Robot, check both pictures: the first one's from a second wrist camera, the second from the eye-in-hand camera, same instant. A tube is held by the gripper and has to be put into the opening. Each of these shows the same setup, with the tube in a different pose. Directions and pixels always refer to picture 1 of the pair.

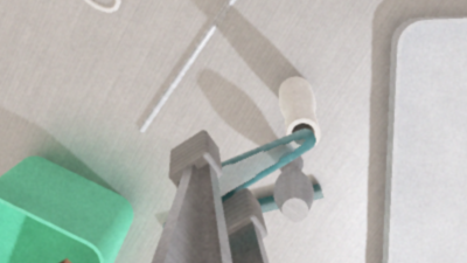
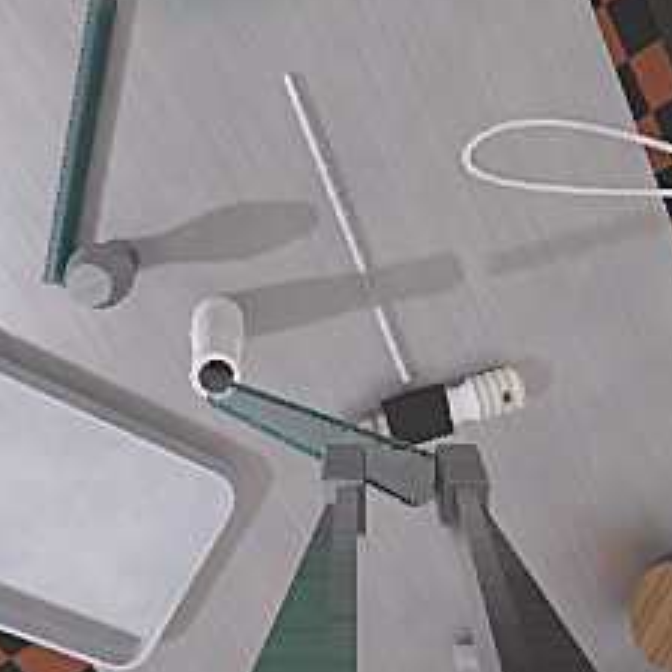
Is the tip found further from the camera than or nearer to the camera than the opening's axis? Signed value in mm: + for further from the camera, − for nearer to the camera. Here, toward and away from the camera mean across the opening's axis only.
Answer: -2

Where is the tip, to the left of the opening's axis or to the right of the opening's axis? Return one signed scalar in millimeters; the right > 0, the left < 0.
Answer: 0
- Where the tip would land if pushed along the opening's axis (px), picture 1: [303, 129]
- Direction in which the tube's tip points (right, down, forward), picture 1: [0.44, -0.05, 0.90]
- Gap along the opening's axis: 17 mm

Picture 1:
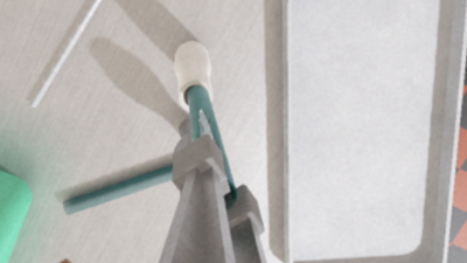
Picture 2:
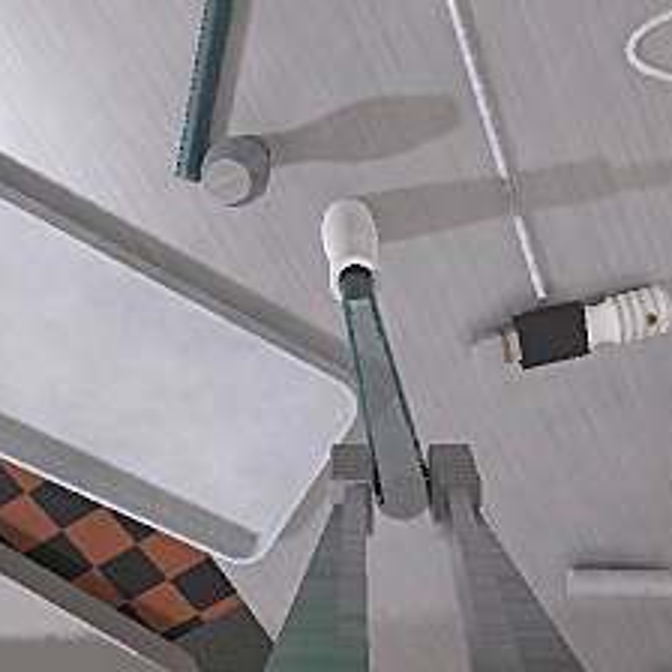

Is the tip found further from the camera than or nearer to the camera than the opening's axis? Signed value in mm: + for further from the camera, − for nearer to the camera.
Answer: -1

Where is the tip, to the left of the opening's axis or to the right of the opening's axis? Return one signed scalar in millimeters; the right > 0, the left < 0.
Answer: 1
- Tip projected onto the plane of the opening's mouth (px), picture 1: [198, 94]
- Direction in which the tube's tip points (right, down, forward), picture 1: [-0.02, -0.23, 0.97]
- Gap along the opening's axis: 1 mm

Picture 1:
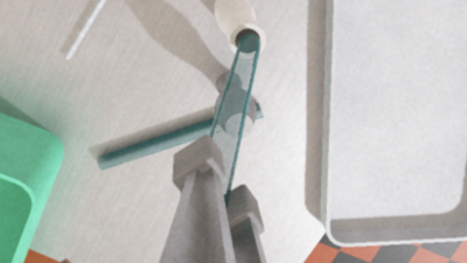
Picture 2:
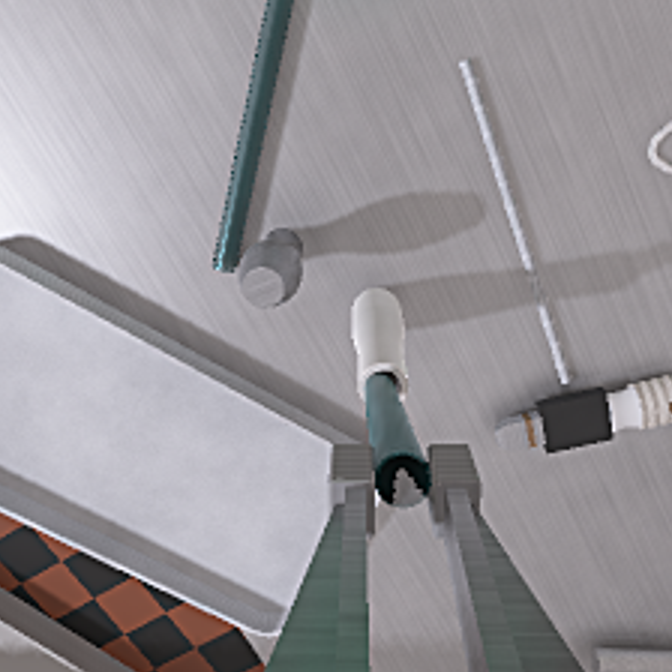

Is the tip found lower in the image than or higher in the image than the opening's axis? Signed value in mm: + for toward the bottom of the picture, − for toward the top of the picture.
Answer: 1

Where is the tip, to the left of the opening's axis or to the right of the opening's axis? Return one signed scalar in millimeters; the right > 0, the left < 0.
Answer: 1
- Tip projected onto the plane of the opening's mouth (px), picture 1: [249, 43]
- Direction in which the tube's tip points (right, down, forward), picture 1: [0.20, -0.45, 0.87]
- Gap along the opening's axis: 1 mm
